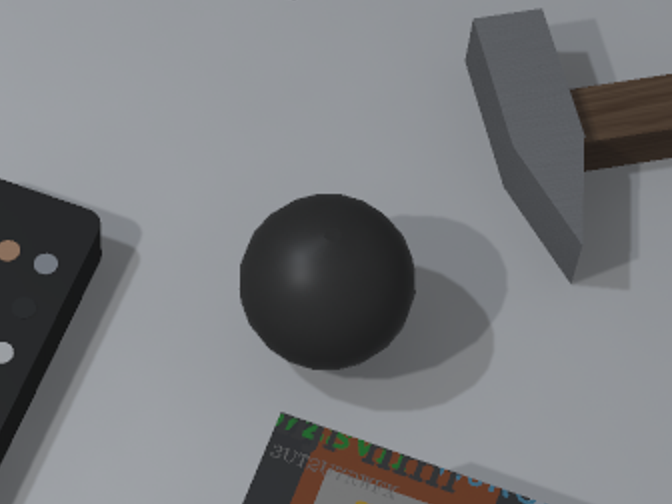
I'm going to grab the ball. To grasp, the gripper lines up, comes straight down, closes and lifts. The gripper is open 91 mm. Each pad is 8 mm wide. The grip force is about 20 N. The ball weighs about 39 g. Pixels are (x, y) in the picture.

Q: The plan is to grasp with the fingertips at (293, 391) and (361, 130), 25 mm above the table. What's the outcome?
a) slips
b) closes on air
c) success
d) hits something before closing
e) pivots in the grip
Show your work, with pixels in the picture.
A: Way in: clear.
The fingers overlap it by 25 mm from their tips.
Width at the pads: 49 mm
Once gripped, the pads press on it head-on.
Weight: about 39 g
Center of mass: (327, 282), 1 mm horizontally from the middle of where it's gripped
The pads can hold that.
Answer: c
